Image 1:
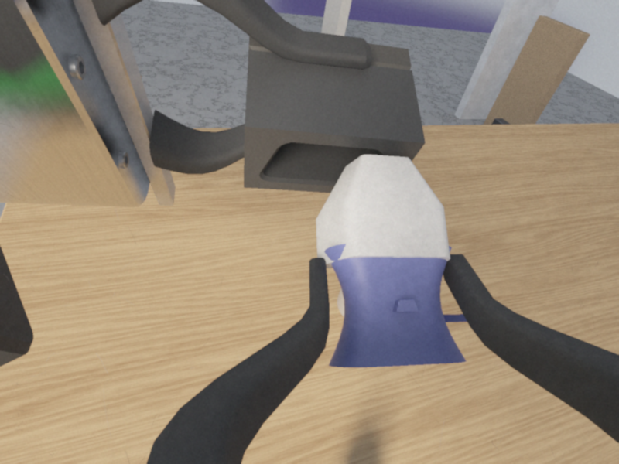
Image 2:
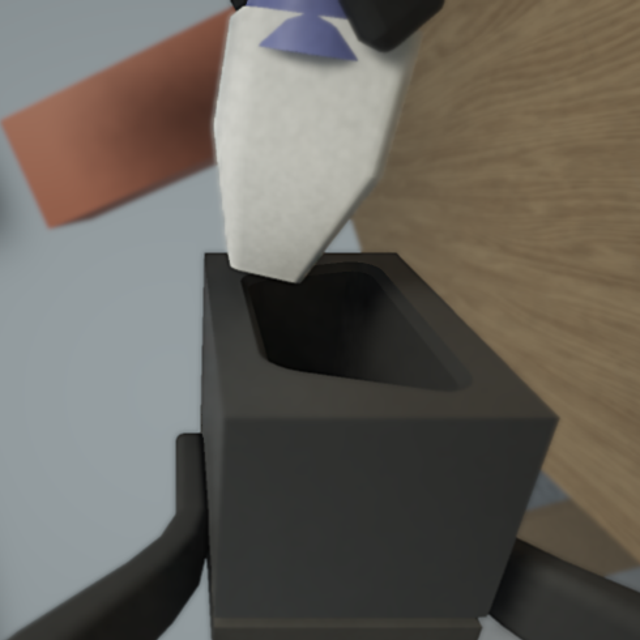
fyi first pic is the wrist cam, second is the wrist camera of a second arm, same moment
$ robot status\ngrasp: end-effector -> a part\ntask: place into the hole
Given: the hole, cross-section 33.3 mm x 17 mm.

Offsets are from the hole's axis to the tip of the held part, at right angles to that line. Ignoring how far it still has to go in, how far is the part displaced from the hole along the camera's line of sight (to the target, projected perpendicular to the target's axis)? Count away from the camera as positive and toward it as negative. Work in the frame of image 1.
-2 mm

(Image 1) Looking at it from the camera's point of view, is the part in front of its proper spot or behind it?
front

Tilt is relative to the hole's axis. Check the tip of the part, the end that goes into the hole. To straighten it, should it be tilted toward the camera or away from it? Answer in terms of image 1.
Away from it

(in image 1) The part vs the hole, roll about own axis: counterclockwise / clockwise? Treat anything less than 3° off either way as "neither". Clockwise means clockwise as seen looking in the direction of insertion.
neither

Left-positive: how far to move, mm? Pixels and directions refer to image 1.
14 mm

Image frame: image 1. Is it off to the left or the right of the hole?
right
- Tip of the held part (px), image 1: [380, 163]
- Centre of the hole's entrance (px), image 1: [326, 167]
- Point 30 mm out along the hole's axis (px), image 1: [332, 274]
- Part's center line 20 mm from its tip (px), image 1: [387, 239]
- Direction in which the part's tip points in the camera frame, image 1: [-0.03, -0.96, 0.26]
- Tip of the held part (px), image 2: [260, 257]
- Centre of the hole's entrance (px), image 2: [333, 312]
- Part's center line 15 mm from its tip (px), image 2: [286, 131]
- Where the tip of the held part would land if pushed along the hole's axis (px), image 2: [258, 274]
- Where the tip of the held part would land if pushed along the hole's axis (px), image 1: [379, 156]
